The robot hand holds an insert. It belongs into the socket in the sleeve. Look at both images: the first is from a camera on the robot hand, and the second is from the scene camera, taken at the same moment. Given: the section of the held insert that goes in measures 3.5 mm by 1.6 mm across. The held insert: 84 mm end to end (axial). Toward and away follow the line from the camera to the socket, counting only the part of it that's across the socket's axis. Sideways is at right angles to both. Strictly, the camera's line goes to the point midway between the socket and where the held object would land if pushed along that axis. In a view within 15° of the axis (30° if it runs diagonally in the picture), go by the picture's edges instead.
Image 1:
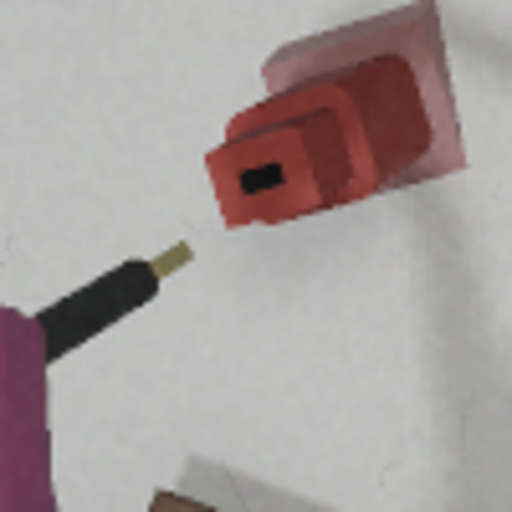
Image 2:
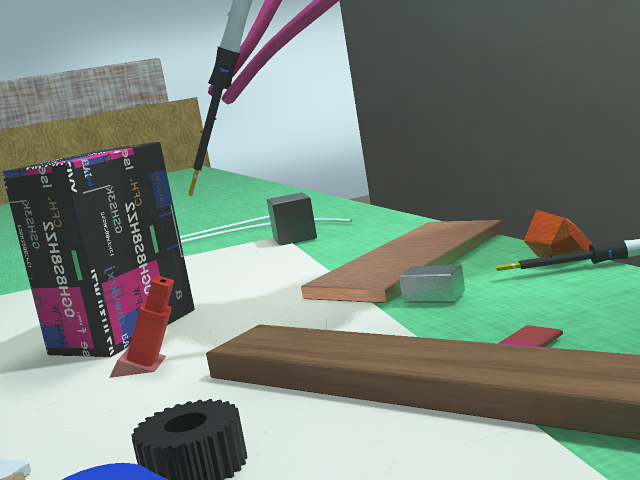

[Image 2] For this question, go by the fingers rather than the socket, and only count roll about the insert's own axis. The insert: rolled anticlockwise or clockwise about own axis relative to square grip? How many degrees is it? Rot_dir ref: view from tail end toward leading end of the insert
Unclear from this view: probably between 43 degrees clockwise and 10 degrees clockwise. I'd look again from closer, or from another side.
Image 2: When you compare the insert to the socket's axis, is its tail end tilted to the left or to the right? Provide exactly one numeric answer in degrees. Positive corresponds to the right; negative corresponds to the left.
0
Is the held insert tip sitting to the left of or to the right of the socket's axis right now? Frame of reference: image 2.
right
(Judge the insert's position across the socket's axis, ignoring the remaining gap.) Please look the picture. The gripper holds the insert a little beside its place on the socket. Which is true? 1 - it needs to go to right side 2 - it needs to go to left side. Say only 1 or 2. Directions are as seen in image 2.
2
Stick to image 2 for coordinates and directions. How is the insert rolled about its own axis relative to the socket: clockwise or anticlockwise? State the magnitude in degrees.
Can't tell exactly from this view: probably between 13 degrees clockwise and 19 degrees anticlockwise. I'd look again from closer, or from another side.
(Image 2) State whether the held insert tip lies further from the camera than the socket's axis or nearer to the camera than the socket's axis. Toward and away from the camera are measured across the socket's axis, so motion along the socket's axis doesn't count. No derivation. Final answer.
further
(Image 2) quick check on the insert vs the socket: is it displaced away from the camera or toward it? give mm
away from the camera, 4 mm
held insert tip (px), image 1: (171, 259)
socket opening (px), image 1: (261, 178)
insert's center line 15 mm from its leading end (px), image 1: (97, 305)
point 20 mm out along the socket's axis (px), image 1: (188, 221)
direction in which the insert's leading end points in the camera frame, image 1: [0.42, -0.02, 0.91]
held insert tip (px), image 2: (190, 194)
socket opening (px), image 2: (163, 280)
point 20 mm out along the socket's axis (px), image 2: (175, 236)
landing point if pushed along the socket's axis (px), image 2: (167, 278)
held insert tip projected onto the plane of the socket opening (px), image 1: (312, 172)
